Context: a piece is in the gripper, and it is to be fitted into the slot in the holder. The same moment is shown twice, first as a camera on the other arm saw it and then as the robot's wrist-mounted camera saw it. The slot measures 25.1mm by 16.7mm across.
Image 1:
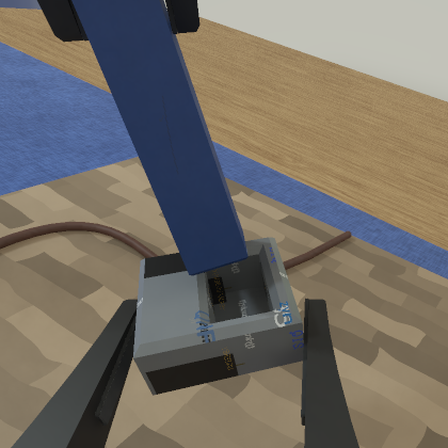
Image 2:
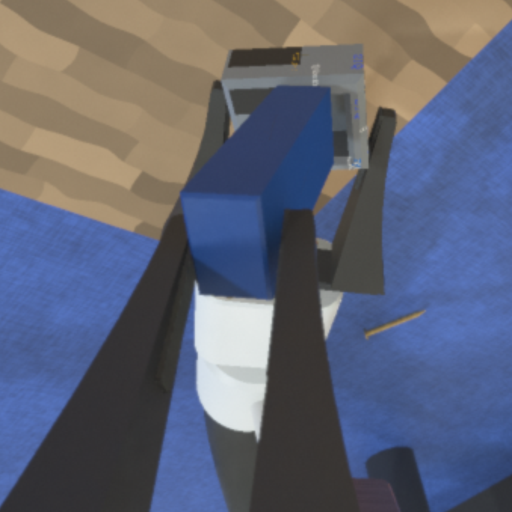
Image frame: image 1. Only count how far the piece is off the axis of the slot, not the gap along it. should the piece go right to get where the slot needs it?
yes

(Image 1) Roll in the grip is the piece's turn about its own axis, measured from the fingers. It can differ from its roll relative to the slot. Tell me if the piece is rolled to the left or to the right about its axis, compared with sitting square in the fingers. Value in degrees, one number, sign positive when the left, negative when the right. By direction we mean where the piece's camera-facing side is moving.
+1

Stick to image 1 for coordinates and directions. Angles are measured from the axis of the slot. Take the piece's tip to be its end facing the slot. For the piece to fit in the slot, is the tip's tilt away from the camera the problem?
No

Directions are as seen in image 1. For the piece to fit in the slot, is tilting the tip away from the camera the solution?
Yes

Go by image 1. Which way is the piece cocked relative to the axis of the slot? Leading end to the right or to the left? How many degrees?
8° right

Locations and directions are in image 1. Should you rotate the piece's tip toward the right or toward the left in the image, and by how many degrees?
Toward the left, 8°

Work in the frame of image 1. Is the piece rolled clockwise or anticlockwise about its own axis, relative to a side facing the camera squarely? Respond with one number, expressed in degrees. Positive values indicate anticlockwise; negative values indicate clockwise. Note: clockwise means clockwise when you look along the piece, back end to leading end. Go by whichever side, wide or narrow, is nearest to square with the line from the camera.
-6

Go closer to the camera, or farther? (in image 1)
Closer.

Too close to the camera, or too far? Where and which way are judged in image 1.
Too far.
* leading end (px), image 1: (219, 253)
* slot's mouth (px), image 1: (235, 280)
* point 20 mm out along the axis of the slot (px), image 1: (222, 219)
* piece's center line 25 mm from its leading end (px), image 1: (186, 164)
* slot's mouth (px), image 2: (319, 132)
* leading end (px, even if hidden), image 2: (307, 124)
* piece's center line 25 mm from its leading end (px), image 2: (284, 159)
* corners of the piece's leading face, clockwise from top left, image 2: (280, 86), (328, 88), (332, 159), (287, 157)
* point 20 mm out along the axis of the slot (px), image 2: (316, 177)
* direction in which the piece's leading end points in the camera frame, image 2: [0.13, -0.45, 0.88]
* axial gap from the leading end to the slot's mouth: 5 mm
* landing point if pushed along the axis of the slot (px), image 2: (307, 114)
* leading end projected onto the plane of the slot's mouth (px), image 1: (222, 266)
